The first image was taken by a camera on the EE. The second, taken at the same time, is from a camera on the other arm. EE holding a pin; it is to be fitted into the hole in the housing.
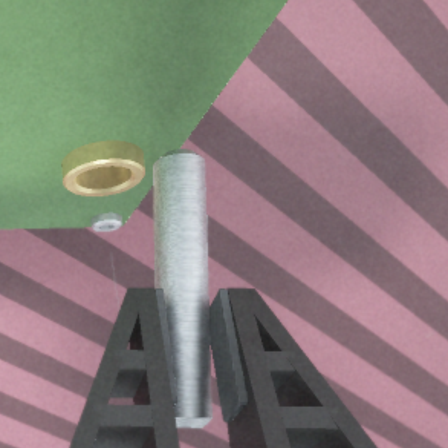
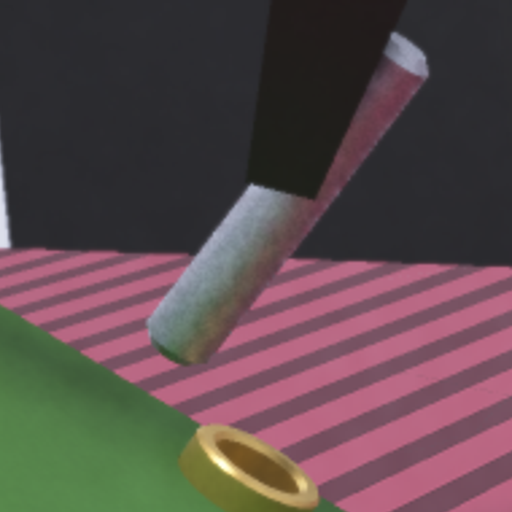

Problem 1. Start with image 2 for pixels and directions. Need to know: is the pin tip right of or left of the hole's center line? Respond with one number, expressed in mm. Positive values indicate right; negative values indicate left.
-13.8
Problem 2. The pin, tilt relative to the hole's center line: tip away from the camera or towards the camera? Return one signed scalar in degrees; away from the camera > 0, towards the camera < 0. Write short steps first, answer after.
Tip at (170, 350)
30 mm back along its center line: (346, 121)
If it were straight, that would be at (337, 109)
The difference has a component of 3.5 px towards the camera
At about 1.62 px/mm, that's 3.5 / 1.62 = 2.2 mm
Its tail end leans asin(2.2 / 30) = 4° that way, so its tip points away from the camera
Answer: 4
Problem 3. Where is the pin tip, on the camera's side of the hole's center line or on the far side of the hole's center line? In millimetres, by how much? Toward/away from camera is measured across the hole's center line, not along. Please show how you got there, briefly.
Image 2: tip at (170, 350), hole at (261, 462)
Image 1: tip at (178, 156), hole at (103, 180)
Let g be the gap along the axis, d the offset away from image 2's camera, and s the offset to the right in image 2
s ≈ -13.8 mm
In image 2 it looks 4.6 mm out along the axis: 0.95 g + 0.3 d + 0.01 s = 4.6
In image 1 it looks 11.3 mm across the axis (right is positive): 0.96 d - 0.29 s = 11.3
Solving: g = 2.6 mm, d = 7.6 mm
Answer: far side, 7.6 mm
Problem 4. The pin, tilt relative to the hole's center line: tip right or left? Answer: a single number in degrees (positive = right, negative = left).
-3
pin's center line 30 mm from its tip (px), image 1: (182, 356)
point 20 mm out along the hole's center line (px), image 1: (114, 293)
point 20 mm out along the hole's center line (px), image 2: (374, 298)
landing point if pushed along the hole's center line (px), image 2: (156, 372)
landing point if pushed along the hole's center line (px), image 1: (176, 140)
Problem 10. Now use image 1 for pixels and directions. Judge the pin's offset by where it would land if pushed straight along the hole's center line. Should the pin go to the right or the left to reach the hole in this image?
The left
